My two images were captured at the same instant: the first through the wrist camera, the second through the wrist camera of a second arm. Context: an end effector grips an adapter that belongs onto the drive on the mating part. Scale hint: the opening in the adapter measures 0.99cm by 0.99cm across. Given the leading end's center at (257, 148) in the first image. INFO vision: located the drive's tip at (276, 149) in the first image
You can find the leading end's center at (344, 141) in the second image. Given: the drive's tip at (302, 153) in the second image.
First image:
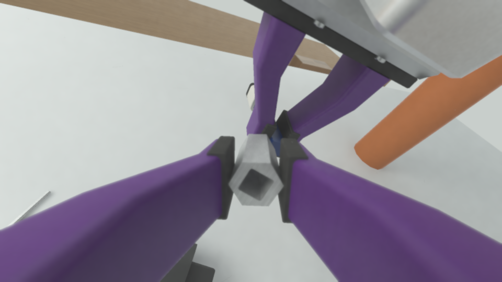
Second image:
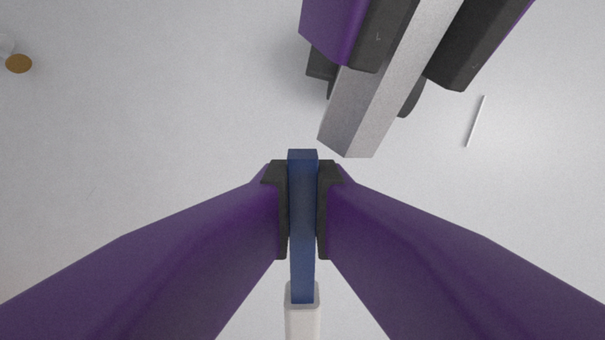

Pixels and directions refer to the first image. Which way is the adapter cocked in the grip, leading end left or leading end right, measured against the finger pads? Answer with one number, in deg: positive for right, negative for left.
0
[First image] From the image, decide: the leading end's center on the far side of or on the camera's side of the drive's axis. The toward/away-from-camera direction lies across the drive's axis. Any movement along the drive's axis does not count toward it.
Camera's side
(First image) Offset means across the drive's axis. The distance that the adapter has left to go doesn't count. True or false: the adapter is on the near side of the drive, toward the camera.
True
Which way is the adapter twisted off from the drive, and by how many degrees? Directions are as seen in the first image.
Clockwise, 8°
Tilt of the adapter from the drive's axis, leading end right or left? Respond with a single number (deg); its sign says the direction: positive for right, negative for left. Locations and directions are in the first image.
3
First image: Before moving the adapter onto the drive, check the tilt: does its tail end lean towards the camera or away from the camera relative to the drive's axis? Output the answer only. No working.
Towards
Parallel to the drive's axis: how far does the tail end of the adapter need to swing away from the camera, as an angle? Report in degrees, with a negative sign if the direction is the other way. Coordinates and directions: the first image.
21
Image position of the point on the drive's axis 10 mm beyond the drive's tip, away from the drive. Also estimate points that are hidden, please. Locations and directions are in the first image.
(280, 159)
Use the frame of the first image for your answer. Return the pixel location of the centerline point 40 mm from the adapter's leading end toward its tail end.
(255, 181)
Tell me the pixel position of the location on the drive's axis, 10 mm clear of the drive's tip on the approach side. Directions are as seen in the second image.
(302, 121)
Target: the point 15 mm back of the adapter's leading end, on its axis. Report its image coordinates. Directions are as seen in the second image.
(365, 95)
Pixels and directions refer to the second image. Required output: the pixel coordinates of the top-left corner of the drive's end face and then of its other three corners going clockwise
(288, 148), (316, 148), (318, 159), (286, 159)
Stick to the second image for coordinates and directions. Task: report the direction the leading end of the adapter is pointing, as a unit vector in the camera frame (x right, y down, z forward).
[-0.27, 0.75, 0.60]
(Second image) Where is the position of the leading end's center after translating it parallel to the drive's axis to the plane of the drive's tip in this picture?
(343, 152)
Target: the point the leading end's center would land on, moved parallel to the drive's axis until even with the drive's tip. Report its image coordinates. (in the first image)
(256, 145)
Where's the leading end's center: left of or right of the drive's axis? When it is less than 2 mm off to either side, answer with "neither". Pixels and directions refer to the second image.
Right
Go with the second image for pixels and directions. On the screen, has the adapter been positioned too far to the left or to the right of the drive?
It has been positioned too far to the right.
